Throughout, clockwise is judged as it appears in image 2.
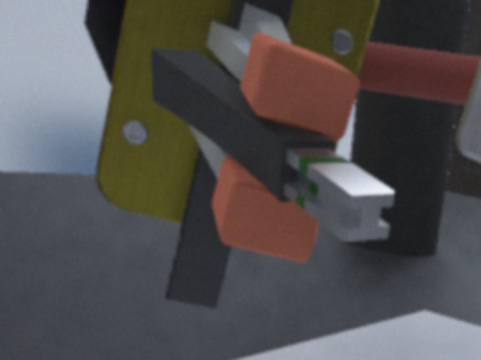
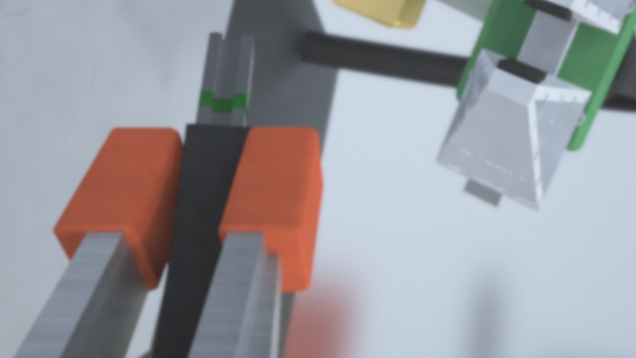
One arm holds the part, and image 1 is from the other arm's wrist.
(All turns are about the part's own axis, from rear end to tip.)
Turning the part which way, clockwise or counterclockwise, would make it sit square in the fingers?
Counterclockwise
